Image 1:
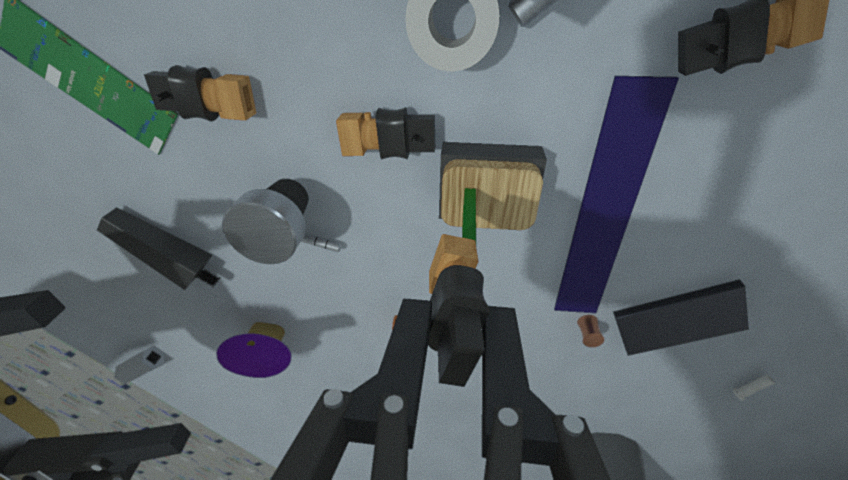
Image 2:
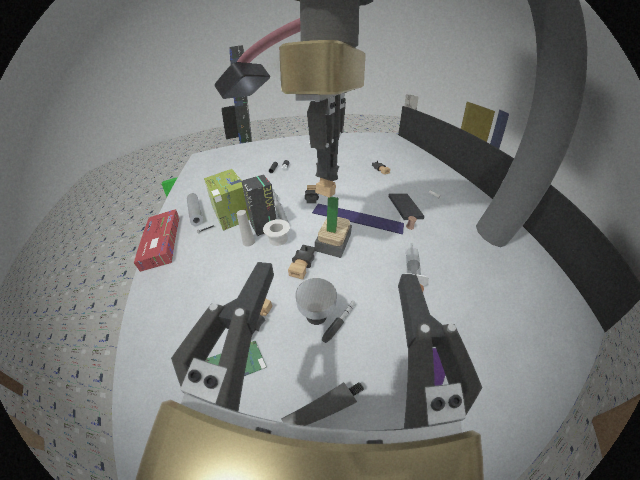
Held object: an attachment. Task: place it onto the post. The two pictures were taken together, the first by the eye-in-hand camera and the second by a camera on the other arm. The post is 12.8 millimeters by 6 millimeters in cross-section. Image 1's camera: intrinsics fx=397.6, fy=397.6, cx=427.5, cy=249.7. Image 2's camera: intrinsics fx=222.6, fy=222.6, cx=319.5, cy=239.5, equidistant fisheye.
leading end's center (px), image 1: (451, 257)
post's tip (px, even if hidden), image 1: (468, 262)
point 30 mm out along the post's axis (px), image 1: (467, 313)
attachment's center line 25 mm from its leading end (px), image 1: (455, 302)
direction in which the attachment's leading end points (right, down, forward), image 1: [-0.01, -0.61, 0.80]
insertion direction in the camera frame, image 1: [0.09, -0.59, 0.80]
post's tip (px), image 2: (333, 197)
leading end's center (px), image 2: (325, 193)
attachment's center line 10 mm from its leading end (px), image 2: (325, 185)
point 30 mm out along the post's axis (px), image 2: (334, 175)
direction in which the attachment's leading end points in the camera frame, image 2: [-0.06, 0.79, 0.61]
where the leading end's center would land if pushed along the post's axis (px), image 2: (325, 198)
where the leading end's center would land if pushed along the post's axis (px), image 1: (452, 245)
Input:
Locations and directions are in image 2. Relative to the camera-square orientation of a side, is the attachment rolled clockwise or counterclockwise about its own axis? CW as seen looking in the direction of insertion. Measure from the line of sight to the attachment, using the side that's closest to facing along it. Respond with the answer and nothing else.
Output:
clockwise
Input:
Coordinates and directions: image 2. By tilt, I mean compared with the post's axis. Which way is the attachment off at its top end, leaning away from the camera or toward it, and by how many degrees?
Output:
Away from the camera, 5°
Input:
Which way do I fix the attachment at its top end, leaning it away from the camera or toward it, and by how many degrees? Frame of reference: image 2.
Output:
Toward the camera, 5°
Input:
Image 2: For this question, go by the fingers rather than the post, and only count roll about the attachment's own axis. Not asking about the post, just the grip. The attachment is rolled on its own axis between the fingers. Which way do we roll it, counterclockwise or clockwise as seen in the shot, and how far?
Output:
Counterclockwise, 14°
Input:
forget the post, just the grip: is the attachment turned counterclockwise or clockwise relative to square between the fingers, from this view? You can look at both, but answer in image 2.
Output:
clockwise
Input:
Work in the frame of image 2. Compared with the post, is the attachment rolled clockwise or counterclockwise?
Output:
clockwise
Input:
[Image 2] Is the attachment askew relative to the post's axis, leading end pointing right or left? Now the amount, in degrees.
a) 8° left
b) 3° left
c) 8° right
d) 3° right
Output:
b
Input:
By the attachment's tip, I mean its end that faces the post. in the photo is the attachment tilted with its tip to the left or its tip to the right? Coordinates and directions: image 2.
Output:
left
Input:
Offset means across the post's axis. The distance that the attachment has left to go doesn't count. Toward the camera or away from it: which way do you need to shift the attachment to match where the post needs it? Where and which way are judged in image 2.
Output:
Away
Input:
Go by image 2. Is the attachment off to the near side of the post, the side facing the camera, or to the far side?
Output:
near
